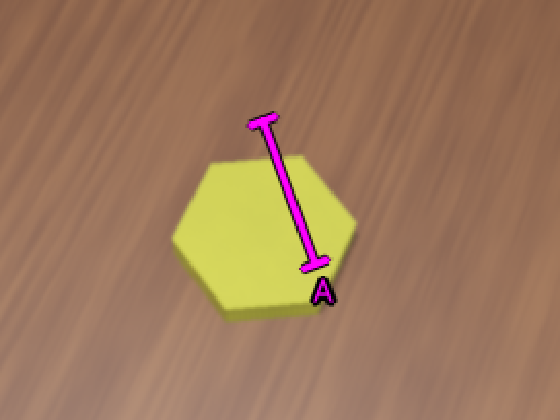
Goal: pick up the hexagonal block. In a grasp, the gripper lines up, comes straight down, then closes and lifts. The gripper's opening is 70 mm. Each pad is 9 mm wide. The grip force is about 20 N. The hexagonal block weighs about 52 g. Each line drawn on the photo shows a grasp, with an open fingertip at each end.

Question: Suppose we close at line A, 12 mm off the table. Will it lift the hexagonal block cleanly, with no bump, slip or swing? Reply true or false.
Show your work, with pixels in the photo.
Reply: Open fingertips: (262, 121) and (315, 264)
Way in: a finger hits the hexagonal block at (325, 259).
Answer: false
